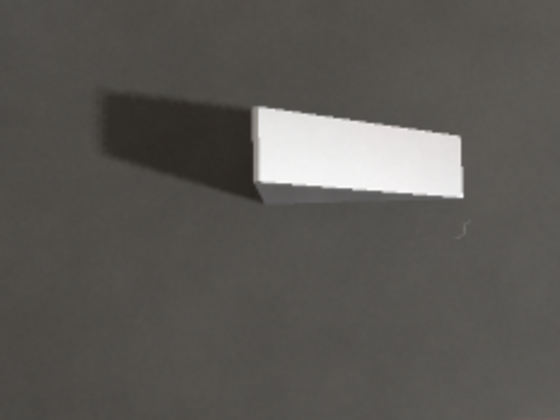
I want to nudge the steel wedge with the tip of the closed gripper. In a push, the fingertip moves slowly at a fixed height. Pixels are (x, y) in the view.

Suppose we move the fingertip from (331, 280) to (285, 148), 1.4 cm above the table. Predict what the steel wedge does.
It slides, and turns clockwise by about 30° (seen from above).
